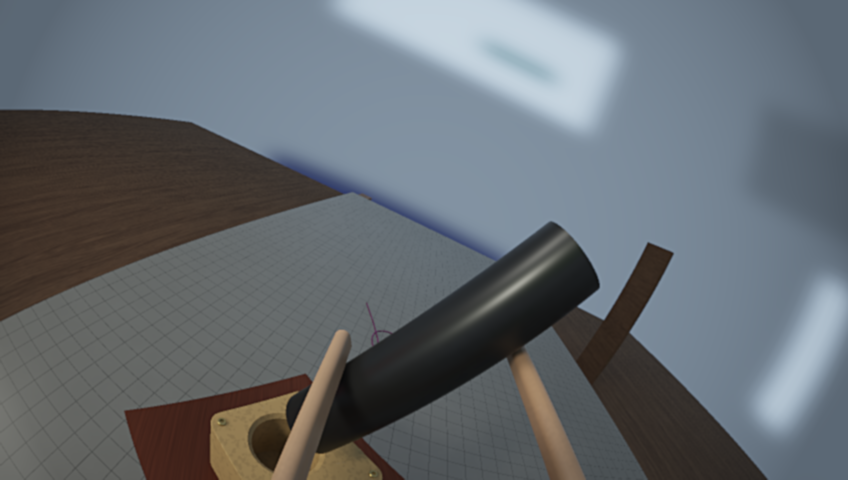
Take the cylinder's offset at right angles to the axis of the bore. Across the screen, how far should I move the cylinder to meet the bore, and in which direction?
7.0 mm to the left
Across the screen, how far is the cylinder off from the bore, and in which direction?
7.0 mm to the right
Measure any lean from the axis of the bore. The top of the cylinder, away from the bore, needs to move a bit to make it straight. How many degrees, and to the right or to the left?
28° to the left
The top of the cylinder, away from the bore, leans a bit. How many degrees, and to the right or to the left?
28° to the right
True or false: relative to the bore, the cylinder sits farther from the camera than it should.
True
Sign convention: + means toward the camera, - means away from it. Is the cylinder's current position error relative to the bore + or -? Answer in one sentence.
The error is -.
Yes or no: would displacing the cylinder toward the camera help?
Yes
